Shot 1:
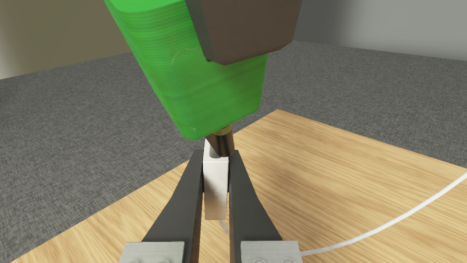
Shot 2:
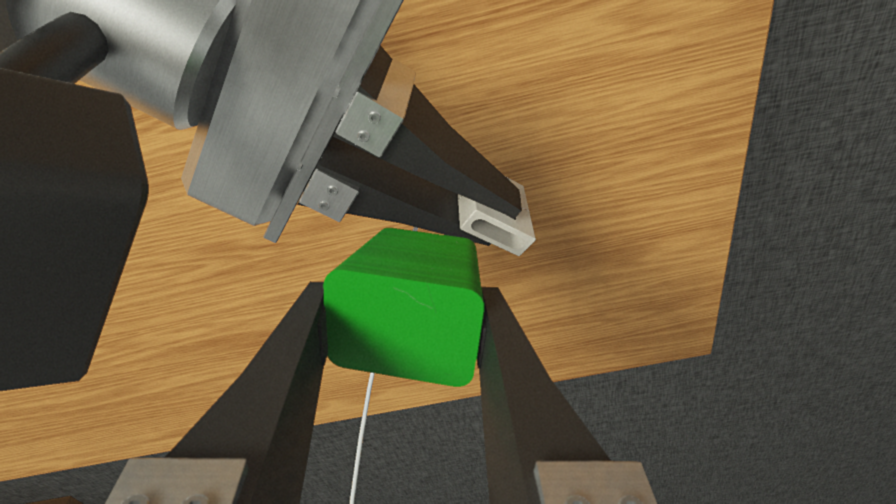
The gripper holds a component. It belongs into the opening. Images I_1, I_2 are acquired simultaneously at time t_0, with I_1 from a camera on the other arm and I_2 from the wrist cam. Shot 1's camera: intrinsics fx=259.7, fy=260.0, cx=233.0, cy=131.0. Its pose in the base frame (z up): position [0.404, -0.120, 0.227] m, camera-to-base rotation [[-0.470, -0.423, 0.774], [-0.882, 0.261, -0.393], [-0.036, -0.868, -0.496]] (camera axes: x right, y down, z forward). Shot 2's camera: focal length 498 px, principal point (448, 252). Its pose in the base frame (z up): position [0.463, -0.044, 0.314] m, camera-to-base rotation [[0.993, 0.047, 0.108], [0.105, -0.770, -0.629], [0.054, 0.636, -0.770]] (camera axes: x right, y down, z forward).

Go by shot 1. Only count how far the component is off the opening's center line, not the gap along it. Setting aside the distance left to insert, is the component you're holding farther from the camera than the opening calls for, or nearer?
Nearer
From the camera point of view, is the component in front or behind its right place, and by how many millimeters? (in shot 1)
In front, 30 mm
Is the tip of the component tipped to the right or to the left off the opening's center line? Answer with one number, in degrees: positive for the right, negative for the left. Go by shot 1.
9
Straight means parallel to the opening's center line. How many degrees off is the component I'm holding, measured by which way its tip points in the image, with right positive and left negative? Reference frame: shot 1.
9°
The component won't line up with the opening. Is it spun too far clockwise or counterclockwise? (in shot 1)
It's spun 28° too far counterclockwise.
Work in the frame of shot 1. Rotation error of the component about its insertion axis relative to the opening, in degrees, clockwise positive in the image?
-28
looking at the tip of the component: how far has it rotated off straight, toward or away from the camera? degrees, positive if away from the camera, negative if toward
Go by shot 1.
+17°
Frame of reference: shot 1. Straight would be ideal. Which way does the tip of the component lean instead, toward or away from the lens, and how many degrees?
Away from the lens, 17°
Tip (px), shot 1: (212, 134)
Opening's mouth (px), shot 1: (216, 144)
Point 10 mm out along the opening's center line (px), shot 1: (216, 126)
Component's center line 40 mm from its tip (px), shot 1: (185, 18)
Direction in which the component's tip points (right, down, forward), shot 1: [0.10, 0.69, 0.72]
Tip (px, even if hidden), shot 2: (434, 243)
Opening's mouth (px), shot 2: (498, 234)
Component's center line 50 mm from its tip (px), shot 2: (401, 329)
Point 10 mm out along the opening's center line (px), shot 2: (501, 251)
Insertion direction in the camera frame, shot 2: [-0.03, -0.69, 0.73]
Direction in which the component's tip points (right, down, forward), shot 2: [0.14, -0.45, 0.88]
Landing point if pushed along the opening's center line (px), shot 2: (433, 201)
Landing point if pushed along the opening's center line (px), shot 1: (212, 185)
